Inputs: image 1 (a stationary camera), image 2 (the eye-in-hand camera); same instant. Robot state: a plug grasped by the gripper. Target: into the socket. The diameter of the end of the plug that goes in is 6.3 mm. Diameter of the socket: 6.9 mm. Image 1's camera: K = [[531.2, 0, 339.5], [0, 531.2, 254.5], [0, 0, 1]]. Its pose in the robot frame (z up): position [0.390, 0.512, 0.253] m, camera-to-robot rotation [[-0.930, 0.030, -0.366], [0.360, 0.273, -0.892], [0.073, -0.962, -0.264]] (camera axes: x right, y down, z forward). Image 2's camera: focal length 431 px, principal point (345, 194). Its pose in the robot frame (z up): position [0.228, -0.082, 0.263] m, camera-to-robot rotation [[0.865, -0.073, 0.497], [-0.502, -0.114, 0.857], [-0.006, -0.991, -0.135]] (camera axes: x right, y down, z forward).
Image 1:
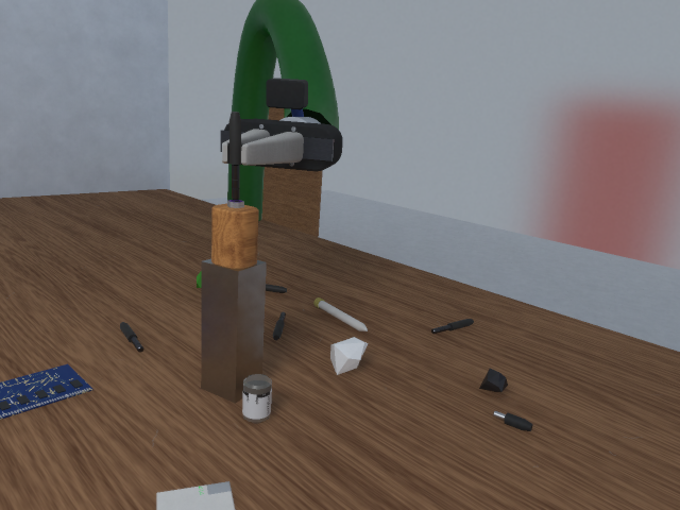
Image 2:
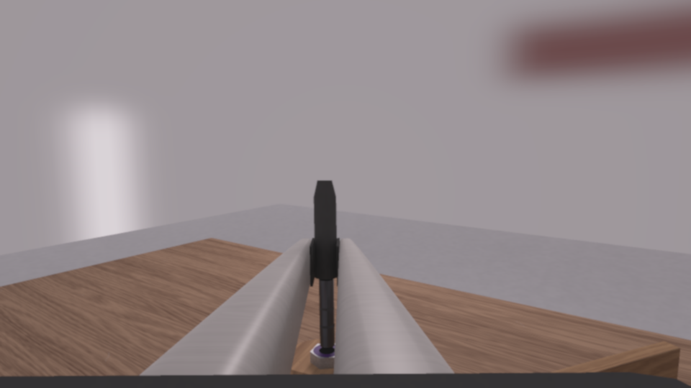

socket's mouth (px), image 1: (235, 200)
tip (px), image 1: (235, 199)
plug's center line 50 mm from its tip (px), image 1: (235, 138)
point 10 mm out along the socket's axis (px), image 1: (236, 189)
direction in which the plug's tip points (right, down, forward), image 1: [-0.07, 0.93, 0.36]
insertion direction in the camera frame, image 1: [-0.07, 0.96, 0.26]
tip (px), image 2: (327, 347)
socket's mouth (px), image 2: (327, 350)
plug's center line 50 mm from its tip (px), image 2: (325, 229)
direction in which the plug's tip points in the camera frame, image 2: [0.02, 1.00, 0.03]
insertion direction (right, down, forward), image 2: [0.01, 0.99, 0.14]
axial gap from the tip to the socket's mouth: 1.5 mm
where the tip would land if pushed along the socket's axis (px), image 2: (327, 350)
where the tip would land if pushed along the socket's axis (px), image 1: (235, 200)
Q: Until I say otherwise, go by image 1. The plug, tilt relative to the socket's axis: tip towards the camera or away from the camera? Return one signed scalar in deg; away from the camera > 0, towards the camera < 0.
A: 6
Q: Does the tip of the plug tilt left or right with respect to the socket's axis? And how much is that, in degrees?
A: right, 1 degree
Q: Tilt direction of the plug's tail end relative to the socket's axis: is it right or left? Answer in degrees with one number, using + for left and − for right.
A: 1
